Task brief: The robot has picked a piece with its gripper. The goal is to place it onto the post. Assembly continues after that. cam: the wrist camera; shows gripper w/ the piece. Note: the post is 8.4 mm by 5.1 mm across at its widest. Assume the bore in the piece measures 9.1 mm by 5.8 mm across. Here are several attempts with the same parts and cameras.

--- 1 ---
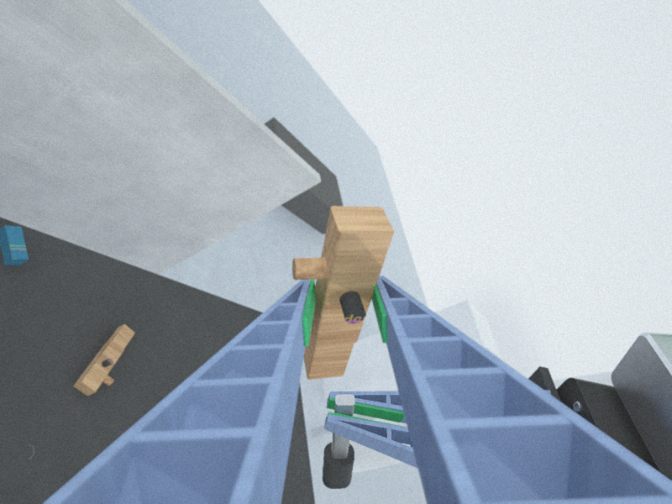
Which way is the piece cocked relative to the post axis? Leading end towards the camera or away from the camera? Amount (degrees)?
0 degrees
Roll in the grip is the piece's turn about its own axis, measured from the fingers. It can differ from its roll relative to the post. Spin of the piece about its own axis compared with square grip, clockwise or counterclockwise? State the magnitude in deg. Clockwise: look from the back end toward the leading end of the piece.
counterclockwise, 11 degrees
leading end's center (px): (323, 365)

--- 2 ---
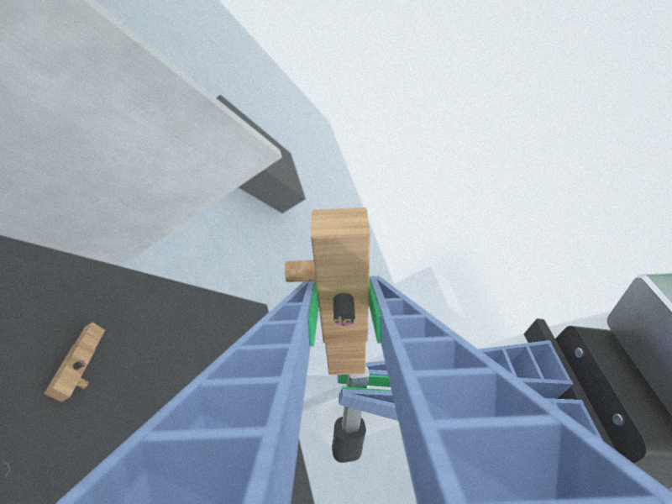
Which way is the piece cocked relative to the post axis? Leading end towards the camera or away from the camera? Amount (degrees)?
away, 2 degrees
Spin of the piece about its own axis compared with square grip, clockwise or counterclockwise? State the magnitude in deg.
0 degrees
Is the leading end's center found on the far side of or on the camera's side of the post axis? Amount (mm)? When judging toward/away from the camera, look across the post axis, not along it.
camera's side, 1.6 mm
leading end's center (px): (346, 361)

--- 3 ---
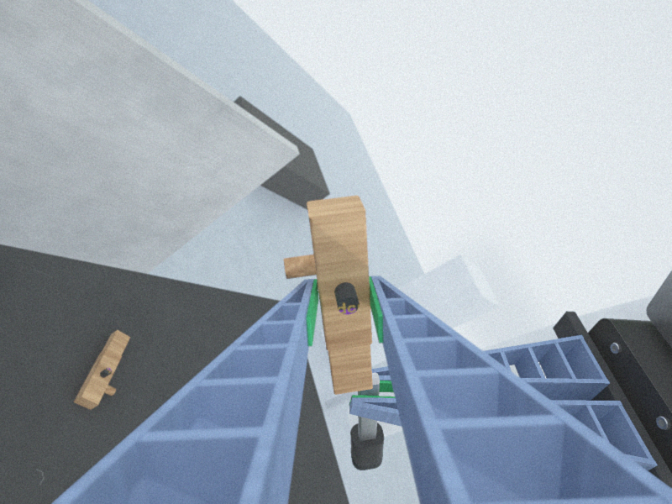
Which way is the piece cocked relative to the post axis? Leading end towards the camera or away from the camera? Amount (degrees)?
towards, 13 degrees
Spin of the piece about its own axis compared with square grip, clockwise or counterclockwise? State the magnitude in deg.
counterclockwise, 7 degrees
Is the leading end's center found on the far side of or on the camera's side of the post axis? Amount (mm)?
camera's side, 2.7 mm
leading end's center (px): (351, 380)
